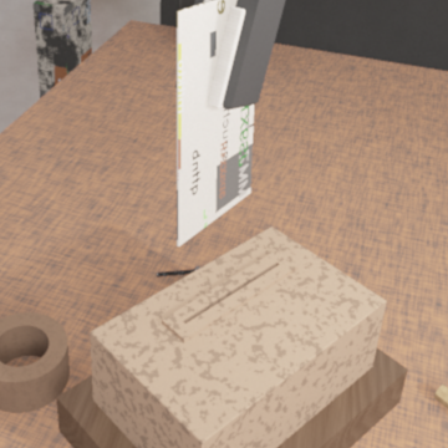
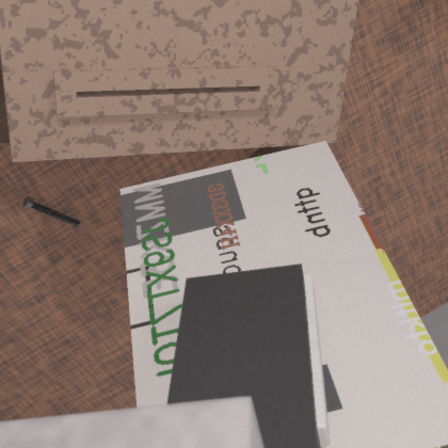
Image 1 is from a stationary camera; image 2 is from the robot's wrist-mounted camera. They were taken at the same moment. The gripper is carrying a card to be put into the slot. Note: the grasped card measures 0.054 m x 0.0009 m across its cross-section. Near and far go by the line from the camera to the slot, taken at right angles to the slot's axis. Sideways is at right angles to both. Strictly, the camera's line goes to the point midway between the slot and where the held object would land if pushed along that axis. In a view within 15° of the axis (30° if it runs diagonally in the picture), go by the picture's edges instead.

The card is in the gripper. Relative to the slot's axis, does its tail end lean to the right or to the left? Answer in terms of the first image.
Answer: left
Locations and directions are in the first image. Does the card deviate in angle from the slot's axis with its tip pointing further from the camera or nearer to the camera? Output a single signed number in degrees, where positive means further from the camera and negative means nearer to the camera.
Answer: -9
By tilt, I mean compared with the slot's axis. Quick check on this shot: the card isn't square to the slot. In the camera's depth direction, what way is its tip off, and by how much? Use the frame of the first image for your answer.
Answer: Toward the camera, 9°
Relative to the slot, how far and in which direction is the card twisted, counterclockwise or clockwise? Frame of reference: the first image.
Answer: It's twisted 15° counterclockwise.
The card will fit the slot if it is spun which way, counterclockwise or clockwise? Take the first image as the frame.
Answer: clockwise
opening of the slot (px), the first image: (233,291)
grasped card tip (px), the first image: (216,217)
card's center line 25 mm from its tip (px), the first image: (217,158)
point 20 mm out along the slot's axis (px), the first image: (236,253)
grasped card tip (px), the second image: (223,165)
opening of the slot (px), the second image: (171,91)
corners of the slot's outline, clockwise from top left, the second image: (78,91), (258,85), (258,91), (78,97)
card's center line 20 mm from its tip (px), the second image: (238,214)
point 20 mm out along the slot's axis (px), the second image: (187,117)
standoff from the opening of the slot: 36.7 mm
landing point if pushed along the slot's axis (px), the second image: (191,111)
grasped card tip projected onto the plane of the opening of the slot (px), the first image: (211,289)
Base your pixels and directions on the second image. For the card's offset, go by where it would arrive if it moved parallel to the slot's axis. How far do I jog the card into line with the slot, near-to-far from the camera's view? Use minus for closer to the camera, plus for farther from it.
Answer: -8.8 mm
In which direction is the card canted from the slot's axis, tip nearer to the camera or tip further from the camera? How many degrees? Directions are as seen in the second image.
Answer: nearer, 4 deg
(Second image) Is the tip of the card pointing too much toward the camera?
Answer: Yes
